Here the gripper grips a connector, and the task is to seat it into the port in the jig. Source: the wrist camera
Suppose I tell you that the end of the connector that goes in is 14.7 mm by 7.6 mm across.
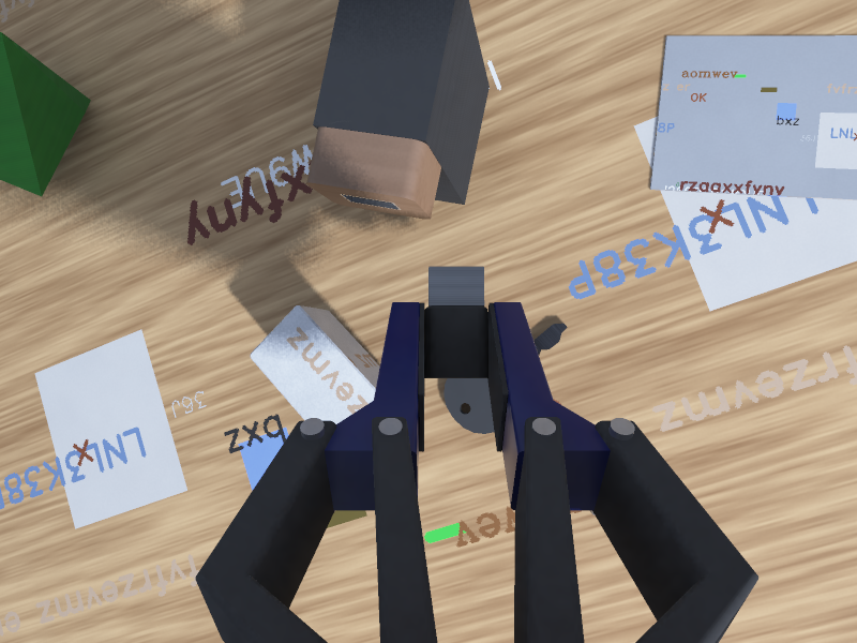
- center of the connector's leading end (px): [455, 269]
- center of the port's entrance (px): [371, 202]
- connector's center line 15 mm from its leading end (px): [456, 323]
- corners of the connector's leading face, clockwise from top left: [428, 266], [484, 266], [481, 271], [428, 271]
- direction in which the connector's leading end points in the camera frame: [0.00, -0.99, 0.11]
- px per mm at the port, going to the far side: 0.7
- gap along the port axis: 14.5 mm
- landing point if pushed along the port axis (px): [466, 216]
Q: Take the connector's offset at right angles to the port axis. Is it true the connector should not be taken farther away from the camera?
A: No
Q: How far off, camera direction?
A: 9.1 mm too close to the camera.
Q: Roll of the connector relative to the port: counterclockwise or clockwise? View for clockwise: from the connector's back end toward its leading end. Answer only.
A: clockwise
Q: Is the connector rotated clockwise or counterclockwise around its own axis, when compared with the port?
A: clockwise
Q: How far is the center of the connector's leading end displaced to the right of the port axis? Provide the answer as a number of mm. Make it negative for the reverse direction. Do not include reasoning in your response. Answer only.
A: 26.9
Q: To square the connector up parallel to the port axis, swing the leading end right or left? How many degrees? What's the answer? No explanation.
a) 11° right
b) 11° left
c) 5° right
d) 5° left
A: a
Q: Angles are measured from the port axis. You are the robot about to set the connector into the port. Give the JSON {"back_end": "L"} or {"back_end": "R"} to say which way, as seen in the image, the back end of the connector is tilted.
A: {"back_end": "R"}
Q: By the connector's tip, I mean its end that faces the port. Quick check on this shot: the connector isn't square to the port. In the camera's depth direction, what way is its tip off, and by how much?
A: Away from the camera, 7°
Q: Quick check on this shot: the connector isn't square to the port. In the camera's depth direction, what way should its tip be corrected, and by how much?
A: Toward the camera, 7°
